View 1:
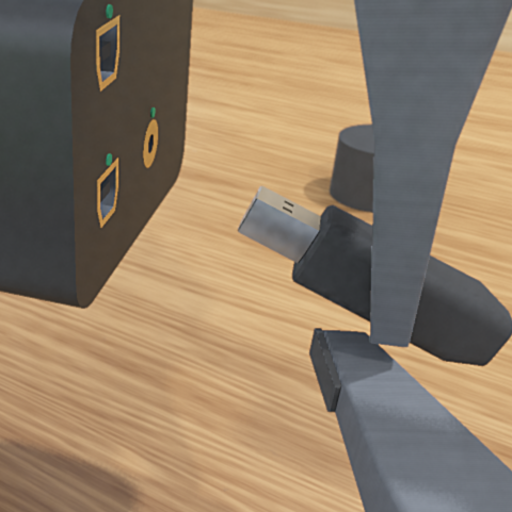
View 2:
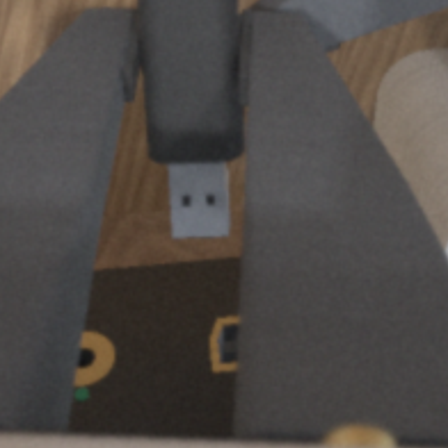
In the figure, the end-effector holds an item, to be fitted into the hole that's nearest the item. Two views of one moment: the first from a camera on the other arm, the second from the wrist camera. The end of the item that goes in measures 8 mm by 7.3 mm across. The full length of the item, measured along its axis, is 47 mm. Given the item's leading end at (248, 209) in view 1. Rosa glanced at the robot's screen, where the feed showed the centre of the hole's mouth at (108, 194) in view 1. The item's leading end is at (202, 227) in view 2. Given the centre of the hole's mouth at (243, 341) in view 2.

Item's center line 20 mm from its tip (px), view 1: (351, 263)
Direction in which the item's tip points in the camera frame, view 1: [-0.88, -0.48, 0.08]
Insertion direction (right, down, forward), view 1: [-0.94, -0.18, 0.30]
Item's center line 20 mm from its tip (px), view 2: (194, 97)
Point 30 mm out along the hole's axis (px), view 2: (244, 201)
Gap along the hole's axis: 24 mm
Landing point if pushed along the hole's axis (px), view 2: (205, 337)
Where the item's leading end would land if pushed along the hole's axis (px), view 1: (119, 189)

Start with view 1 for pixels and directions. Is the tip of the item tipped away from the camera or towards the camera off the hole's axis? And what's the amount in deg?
10° towards

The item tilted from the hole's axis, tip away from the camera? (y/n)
No

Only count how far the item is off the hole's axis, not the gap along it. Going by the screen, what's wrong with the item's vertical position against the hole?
It's high

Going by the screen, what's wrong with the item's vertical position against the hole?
It's high

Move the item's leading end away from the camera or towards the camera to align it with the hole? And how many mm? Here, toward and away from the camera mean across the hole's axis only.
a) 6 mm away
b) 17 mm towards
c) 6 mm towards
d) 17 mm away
c

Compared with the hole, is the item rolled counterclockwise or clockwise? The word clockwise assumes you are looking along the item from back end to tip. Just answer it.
Clockwise
